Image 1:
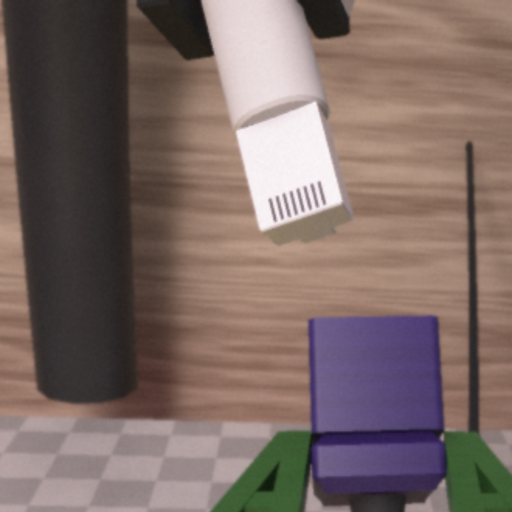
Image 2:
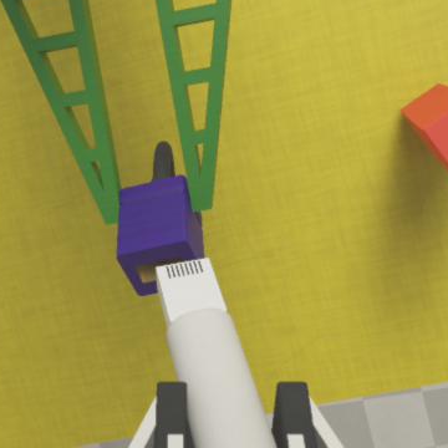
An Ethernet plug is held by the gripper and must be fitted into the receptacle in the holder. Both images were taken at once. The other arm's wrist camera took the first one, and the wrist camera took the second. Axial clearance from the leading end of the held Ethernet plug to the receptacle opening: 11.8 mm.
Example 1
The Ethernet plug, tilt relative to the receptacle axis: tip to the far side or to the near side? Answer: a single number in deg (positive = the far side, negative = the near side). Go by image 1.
1.5
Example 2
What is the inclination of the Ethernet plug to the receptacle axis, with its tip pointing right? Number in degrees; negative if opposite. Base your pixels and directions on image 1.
11.9
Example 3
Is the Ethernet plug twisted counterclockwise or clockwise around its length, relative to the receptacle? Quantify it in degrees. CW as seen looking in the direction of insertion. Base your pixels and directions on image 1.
clockwise, 16.6 degrees
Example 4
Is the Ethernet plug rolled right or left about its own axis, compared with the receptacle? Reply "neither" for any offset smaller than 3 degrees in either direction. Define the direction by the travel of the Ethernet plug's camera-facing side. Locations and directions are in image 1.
left
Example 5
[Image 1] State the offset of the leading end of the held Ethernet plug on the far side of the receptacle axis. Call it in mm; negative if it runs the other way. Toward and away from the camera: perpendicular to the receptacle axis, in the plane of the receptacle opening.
-12.5
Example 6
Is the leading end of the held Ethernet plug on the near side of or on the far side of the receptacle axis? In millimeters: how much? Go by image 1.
near side, 12.5 mm
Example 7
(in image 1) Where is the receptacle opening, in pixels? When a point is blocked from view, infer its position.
[370, 336]
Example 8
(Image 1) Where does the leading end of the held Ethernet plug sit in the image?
[308, 225]
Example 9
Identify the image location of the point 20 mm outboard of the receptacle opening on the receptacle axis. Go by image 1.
[365, 210]
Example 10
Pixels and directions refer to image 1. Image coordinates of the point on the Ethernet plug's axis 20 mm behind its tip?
[274, 93]
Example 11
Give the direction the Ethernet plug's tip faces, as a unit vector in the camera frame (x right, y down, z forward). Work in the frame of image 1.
[0.25, 0.96, -0.16]
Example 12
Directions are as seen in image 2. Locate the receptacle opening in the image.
[162, 269]
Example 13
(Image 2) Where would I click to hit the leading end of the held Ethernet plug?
[182, 272]
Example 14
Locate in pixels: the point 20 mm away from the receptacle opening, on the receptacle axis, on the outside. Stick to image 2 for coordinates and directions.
[162, 341]
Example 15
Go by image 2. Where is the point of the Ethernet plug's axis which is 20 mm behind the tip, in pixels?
[204, 347]
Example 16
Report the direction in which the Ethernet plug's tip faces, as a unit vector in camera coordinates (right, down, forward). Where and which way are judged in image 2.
[-0.23, -0.60, 0.77]
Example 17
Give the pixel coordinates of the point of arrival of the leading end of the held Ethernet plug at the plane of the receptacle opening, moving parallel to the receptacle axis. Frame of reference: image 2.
[181, 231]
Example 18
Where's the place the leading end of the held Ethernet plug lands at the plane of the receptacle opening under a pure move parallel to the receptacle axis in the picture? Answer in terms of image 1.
[310, 308]
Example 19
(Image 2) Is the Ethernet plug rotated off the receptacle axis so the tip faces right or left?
left
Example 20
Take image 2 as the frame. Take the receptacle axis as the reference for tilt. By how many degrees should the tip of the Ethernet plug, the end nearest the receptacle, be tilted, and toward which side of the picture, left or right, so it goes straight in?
11.1° to the right
